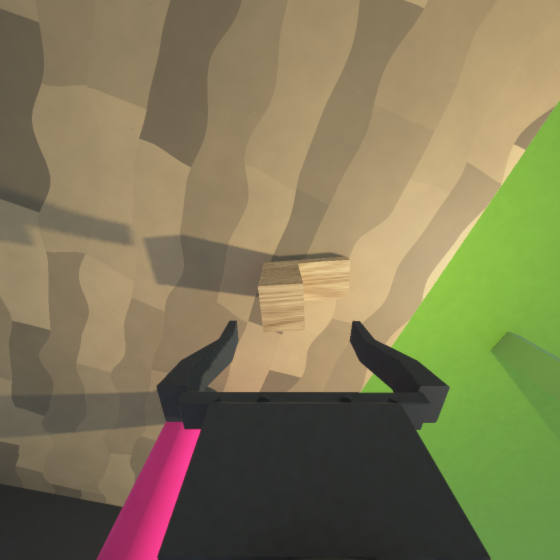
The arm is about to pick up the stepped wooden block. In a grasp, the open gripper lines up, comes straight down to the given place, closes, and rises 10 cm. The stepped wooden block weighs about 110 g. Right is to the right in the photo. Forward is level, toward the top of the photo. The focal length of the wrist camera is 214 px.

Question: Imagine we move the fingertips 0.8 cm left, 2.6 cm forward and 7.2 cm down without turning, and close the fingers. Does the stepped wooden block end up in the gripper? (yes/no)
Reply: no
